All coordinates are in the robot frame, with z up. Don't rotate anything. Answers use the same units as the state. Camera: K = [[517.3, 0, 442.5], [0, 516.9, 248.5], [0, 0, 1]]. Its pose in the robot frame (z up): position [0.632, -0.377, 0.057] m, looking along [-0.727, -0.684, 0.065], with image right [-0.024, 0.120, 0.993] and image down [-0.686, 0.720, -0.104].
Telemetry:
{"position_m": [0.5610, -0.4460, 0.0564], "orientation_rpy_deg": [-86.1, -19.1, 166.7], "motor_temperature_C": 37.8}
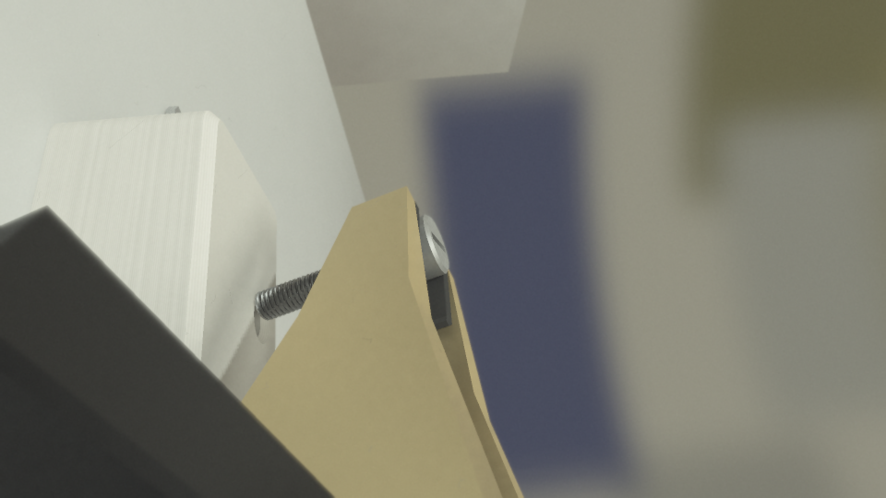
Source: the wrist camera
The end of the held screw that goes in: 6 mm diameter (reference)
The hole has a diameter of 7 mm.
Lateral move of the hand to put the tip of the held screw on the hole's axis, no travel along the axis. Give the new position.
[0.5580, -0.4452, 0.0564]

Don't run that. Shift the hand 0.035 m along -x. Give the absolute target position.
[0.5260, -0.4460, 0.0564]

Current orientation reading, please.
[-86.1, -19.1, 166.7]
